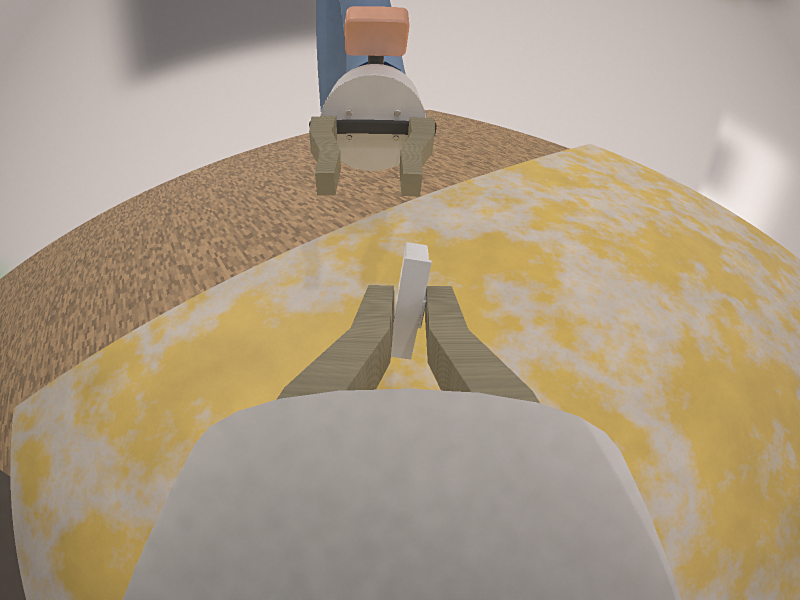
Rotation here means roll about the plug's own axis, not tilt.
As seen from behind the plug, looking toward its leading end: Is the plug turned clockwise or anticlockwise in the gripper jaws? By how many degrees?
clockwise, 9°

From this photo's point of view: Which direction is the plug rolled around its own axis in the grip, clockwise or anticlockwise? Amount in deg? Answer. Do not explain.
clockwise, 9°

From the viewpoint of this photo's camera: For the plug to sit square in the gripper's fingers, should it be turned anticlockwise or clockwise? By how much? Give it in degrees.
anticlockwise, 9°

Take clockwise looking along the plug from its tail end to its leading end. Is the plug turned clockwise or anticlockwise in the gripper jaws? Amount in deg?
clockwise, 9°
